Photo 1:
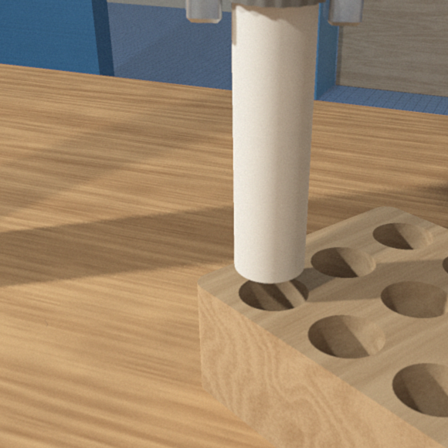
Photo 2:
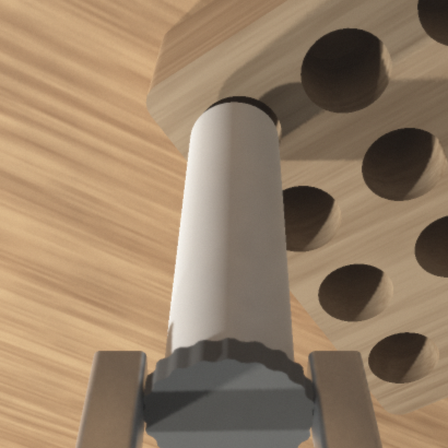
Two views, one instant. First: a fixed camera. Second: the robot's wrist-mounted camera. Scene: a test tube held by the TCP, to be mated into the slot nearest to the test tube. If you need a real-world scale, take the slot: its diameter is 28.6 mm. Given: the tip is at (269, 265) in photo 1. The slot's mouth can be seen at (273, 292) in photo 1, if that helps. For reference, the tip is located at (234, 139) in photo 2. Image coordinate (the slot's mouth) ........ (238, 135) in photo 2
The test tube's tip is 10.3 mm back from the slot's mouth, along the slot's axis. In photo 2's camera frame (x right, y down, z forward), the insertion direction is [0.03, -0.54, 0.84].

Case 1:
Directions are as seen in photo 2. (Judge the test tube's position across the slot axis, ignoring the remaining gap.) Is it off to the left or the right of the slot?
left
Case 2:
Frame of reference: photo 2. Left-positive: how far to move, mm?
-1.4 mm
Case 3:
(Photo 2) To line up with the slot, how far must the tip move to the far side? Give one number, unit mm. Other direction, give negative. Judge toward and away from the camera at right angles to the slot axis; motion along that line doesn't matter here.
+3.7
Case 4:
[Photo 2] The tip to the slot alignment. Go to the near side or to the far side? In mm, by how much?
3.7 mm to the far side
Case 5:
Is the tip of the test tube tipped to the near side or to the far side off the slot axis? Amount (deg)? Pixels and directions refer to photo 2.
4° to the near side
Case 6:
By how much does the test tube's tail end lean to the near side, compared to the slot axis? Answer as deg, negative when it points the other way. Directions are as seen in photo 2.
-4
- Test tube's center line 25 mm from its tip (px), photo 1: (270, 210)
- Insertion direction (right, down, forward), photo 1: [-0.01, 0.86, 0.52]
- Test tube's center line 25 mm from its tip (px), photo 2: (233, 184)
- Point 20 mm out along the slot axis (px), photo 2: (238, 164)
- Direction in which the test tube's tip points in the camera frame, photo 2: [0.03, -0.60, 0.80]
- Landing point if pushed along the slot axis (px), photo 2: (234, 125)
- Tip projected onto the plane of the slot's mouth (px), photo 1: (269, 288)
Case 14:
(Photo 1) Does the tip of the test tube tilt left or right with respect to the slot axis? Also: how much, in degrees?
0°
